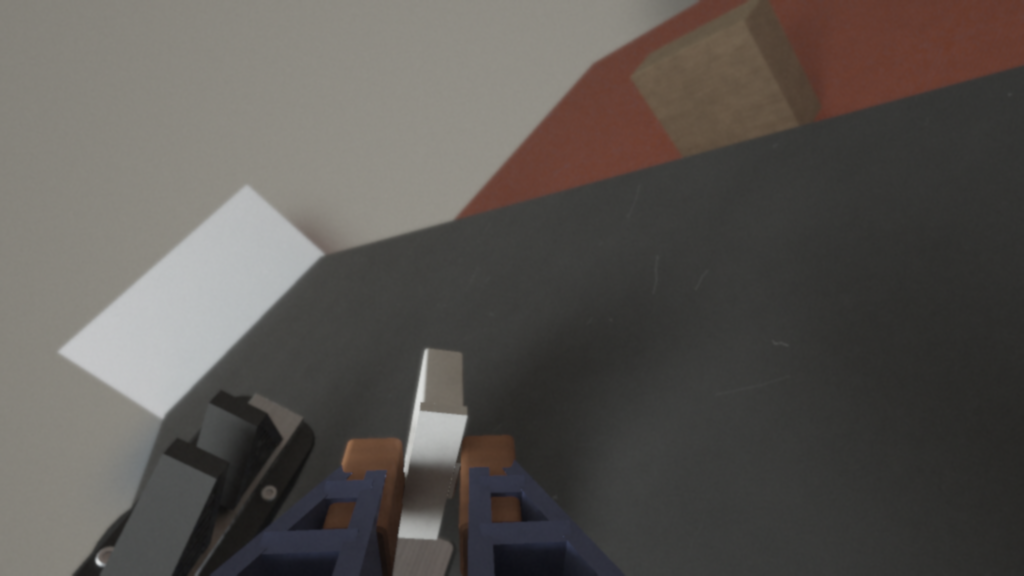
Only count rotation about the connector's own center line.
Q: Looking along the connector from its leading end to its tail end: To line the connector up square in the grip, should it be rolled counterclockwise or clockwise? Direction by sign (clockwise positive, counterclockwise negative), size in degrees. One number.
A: +11
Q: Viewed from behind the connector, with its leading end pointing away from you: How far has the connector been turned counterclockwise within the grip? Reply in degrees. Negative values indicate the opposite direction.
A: -11
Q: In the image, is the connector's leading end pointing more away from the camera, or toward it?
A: away
